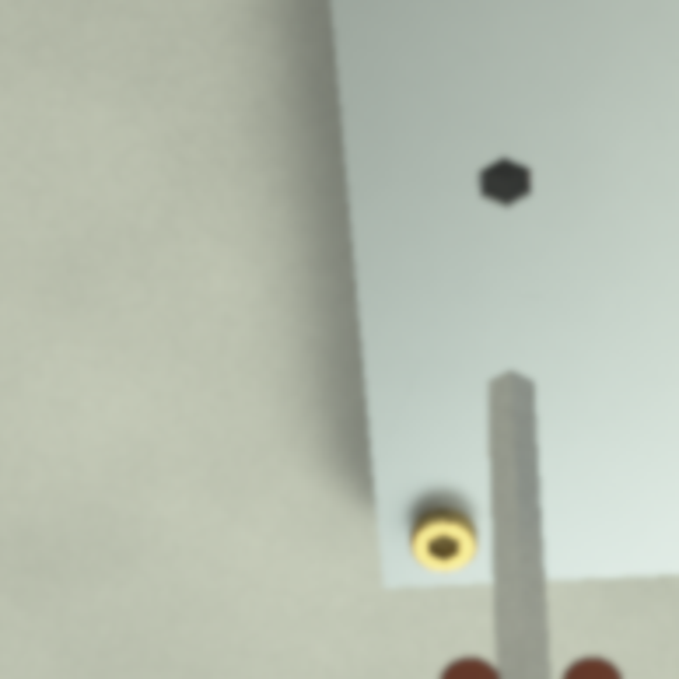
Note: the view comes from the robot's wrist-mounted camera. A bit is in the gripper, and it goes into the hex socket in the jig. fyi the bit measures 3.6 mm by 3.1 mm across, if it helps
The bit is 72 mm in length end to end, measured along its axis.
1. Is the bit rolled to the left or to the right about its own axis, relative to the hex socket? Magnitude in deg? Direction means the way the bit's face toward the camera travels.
3° right
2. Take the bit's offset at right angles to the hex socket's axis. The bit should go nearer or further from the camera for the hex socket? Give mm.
Further, 4.9 mm.
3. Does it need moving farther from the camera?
Yes.
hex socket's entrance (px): (505, 182)
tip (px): (510, 389)
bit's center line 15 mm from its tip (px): (517, 534)
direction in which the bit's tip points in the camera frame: [0.00, -0.48, 0.88]
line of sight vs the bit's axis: 36°
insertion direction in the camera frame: [0.00, -0.48, 0.88]
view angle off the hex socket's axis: 32°
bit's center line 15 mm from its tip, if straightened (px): (517, 534)
